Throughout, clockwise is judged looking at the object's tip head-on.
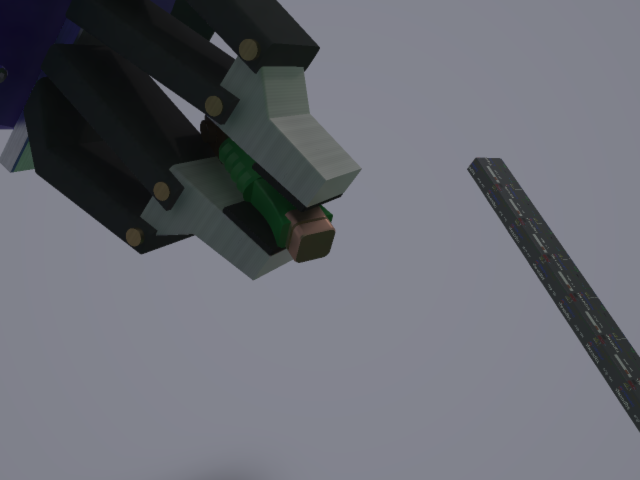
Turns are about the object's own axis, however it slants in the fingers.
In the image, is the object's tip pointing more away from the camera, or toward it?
toward
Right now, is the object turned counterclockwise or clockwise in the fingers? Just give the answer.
counterclockwise
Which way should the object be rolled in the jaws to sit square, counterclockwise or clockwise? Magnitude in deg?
clockwise, 26 deg
